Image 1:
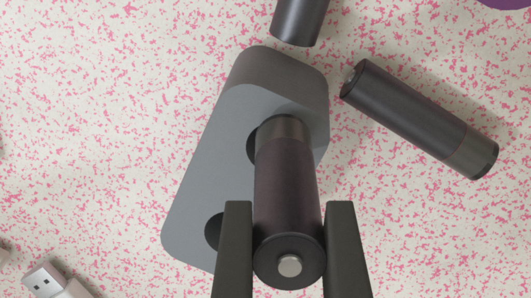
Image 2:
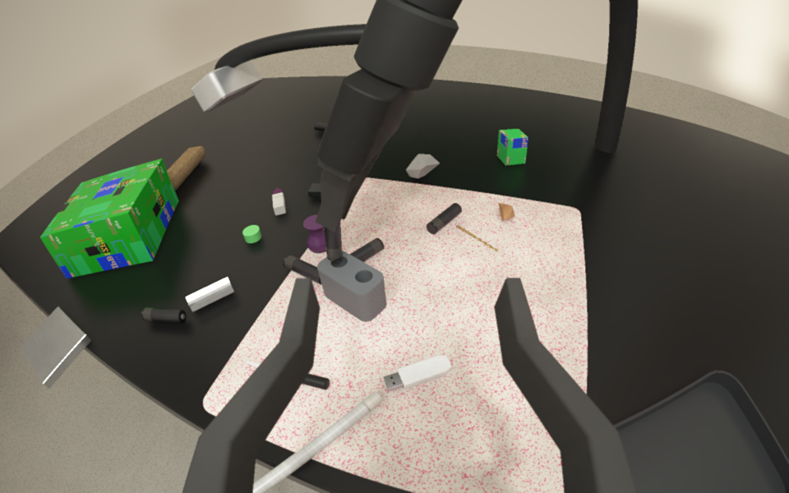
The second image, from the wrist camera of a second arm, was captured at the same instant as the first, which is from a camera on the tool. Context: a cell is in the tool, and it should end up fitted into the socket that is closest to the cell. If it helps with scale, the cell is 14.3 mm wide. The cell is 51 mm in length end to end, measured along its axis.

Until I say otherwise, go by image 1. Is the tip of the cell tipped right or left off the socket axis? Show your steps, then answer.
Tip at (283, 137)
50 mm back along its center line: (289, 263)
If it were straight, that would be at (268, 248)
The difference has a component of 23.2 px right
At about 5.35 px/mm, that's 23.2 / 5.35 = 4.3 mm
Its tail end leans asin(4.3 / 50) = 5° that way, so its tip points left
Final answer: left
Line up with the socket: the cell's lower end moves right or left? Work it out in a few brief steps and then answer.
Tip at (283, 137), socket at (274, 148)
Gap along the axis ≈ 3.4 mm
Pushed straight in, it lands at (283, 132)
Its miss has a component of 7.4 px right
Scale that way ≈ 3.77 px/mm
Offset = 7.4 / 3.77 = 2.0 mm
Final answer: left
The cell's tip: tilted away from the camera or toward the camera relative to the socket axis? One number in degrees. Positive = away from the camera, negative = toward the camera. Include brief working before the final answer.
If it were straight, the cell would be seen about 25° from end-on
It's seen about 28° from end-on
Its tail end leans 28 - 25 = 3° away from the camera, so its tip points toward the camera
Final answer: -3
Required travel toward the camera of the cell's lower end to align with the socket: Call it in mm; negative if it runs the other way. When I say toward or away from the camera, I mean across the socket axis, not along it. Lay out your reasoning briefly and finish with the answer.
Image 1: tip at (283, 137), socket at (274, 148)
Image 2: tip at (334, 256), socket at (339, 261)
Let g be the gap along the axis, d the offset away from image 1's camera, and s the offset to the right in image 1
s ≈ 2.0 mm
In image 1 it looks -3.1 mm out along the axis: 0.43 g + 0.9 d - 0.01 s = -3.1
In image 2 it looks 5.6 mm out along the axis: 0.75 g - 0.39 d + 0.53 s = 5.6
Solving: g = 3.4 mm, d = -5.1 mm
Final answer: -5.1
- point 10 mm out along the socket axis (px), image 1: (271, 165)
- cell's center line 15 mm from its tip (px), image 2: (333, 242)
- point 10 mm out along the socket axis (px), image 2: (337, 253)
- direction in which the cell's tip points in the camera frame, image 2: [-0.03, 0.80, 0.60]
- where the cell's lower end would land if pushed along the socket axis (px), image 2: (335, 259)
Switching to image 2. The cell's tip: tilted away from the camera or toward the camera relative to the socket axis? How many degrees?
2 degrees toward
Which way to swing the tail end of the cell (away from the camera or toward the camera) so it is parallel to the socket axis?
toward
